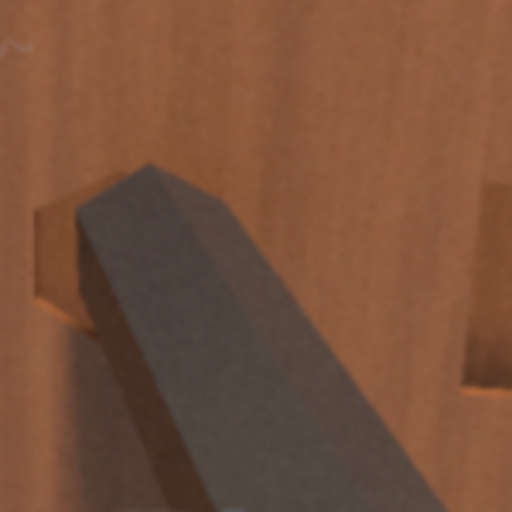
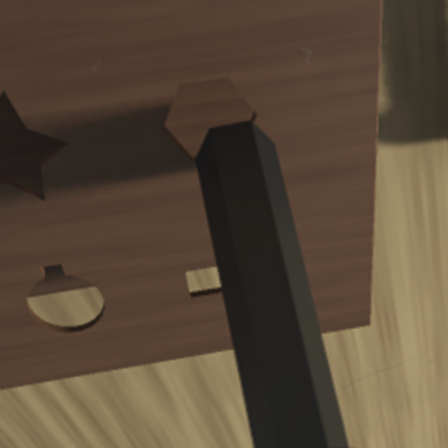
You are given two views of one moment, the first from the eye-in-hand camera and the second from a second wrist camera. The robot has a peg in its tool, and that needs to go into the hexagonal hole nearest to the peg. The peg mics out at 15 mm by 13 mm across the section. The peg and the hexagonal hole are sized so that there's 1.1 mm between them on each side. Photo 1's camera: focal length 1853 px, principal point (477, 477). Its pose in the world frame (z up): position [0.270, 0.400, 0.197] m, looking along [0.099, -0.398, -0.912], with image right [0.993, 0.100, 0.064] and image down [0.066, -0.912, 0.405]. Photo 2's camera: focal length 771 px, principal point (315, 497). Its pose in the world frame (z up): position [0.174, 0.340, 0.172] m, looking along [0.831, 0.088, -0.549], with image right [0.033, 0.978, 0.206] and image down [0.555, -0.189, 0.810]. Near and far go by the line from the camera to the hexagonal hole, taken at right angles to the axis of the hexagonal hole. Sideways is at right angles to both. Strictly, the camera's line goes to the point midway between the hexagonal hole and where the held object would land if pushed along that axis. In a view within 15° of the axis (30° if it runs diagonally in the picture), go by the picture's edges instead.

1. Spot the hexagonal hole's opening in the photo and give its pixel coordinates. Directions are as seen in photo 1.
(118, 263)
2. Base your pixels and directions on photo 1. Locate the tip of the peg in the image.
(151, 246)
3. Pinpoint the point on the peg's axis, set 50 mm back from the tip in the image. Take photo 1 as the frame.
(282, 479)
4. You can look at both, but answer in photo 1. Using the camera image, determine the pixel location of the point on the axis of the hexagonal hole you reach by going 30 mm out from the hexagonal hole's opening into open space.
(74, 382)
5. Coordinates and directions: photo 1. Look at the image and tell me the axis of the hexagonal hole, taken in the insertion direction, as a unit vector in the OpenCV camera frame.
[-0.06, -0.41, 0.91]
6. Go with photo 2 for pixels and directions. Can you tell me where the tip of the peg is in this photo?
(234, 151)
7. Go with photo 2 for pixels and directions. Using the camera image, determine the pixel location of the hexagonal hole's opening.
(210, 121)
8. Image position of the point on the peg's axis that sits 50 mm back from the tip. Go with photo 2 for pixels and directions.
(288, 390)
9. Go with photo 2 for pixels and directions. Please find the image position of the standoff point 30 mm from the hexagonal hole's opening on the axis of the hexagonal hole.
(234, 221)
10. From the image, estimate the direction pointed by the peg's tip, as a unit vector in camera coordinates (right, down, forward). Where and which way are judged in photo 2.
[-0.21, -0.93, 0.32]
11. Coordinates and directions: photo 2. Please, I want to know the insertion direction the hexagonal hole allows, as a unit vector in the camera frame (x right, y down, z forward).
[-0.21, -0.81, 0.55]
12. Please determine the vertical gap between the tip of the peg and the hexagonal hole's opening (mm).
5 mm
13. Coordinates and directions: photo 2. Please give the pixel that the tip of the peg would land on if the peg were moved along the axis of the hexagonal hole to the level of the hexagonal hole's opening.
(230, 136)
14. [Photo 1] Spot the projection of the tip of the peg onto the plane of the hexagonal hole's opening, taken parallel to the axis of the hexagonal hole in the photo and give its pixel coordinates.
(157, 230)
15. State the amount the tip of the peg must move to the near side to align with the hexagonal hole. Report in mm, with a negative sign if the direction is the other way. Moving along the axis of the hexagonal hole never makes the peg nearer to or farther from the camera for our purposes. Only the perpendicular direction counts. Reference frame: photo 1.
-4
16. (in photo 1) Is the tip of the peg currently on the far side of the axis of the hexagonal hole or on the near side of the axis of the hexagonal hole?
Near side
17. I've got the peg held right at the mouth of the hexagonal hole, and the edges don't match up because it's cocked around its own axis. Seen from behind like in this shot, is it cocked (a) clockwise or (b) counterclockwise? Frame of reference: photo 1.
b
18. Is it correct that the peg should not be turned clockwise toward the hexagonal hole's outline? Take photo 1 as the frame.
No
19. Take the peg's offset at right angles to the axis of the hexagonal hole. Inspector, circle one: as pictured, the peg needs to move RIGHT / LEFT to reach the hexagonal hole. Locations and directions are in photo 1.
Left
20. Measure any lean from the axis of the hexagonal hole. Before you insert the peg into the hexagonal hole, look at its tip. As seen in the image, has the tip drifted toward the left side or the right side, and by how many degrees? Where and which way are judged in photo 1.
The left side, 14 degrees
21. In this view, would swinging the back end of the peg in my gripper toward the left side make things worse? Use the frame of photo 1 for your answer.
No
